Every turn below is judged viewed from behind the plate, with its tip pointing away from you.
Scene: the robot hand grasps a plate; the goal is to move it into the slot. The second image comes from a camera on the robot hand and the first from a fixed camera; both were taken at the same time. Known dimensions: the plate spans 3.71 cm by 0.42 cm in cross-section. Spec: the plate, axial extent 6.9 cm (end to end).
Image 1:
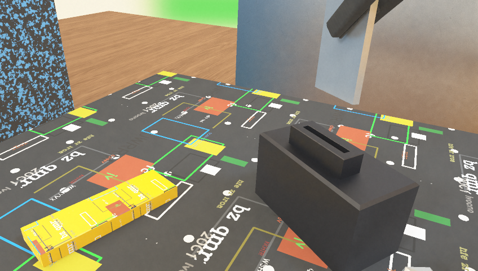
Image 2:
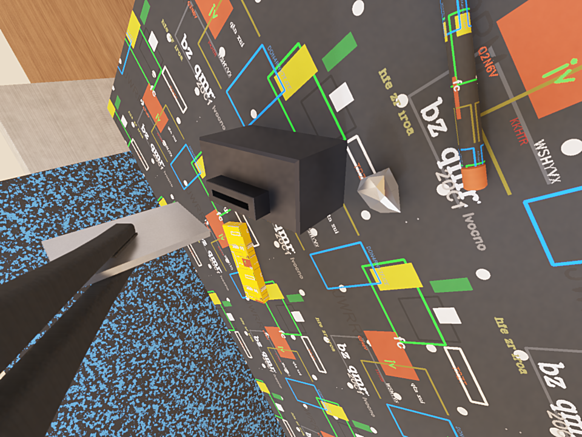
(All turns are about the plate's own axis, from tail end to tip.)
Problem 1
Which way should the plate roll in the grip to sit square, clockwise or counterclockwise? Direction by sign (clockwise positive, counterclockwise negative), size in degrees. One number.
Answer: -9.7
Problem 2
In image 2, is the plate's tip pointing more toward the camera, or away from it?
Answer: away
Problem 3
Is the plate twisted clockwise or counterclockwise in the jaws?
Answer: clockwise
